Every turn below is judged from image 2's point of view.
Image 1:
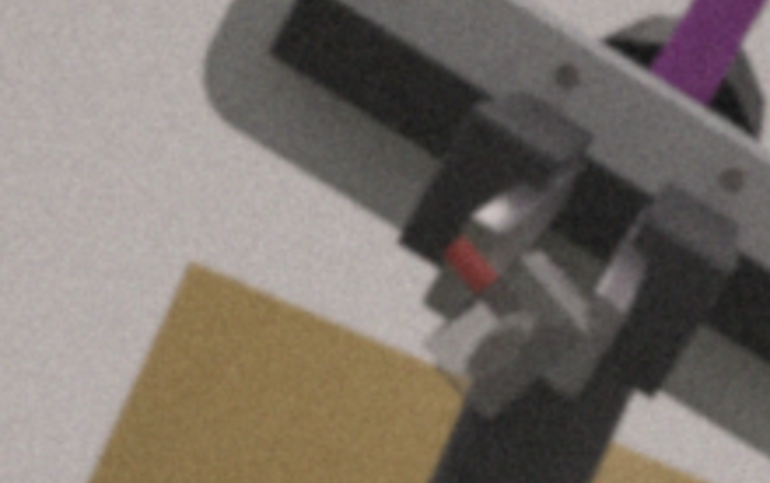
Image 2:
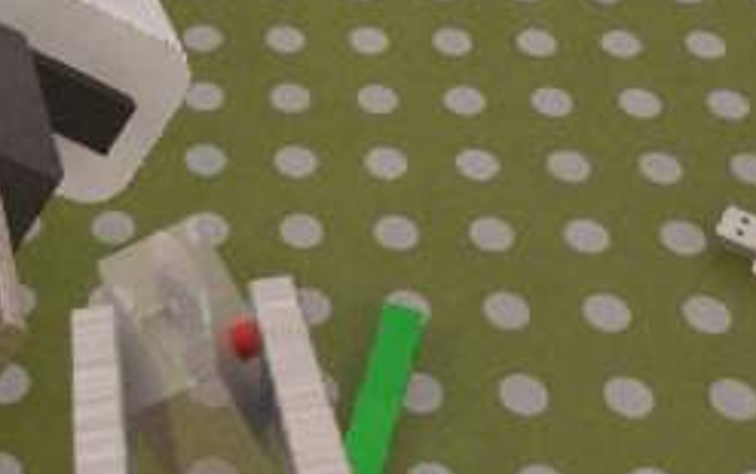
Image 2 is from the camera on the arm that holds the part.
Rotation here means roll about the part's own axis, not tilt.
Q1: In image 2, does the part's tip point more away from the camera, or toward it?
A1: Away
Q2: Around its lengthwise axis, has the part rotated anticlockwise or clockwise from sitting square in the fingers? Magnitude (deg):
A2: 18.3 degrees anticlockwise
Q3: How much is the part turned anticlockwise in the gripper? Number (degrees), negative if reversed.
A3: 18.3
